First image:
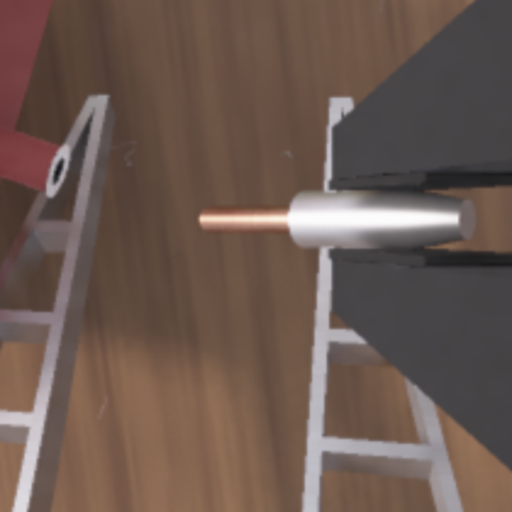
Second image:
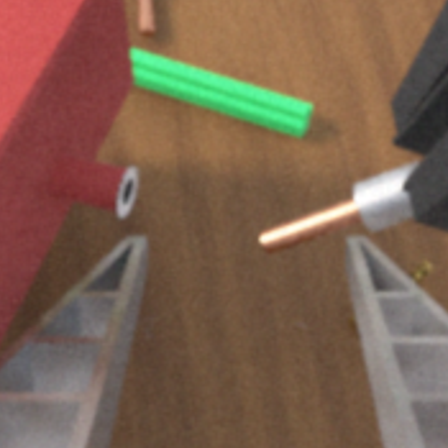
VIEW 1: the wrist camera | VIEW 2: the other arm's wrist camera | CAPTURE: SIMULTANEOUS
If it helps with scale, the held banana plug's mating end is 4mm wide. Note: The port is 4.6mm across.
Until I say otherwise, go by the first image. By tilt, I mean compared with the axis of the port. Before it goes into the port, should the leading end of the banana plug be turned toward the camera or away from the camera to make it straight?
toward
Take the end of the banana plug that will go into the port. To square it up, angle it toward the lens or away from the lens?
Toward the lens
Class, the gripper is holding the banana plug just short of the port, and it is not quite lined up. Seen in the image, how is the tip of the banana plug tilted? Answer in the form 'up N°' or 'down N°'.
down 15°
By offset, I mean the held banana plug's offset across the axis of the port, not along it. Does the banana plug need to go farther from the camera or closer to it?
Closer to the camera, by 4.7 mm.
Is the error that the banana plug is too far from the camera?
Yes
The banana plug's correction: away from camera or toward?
Toward the camera.
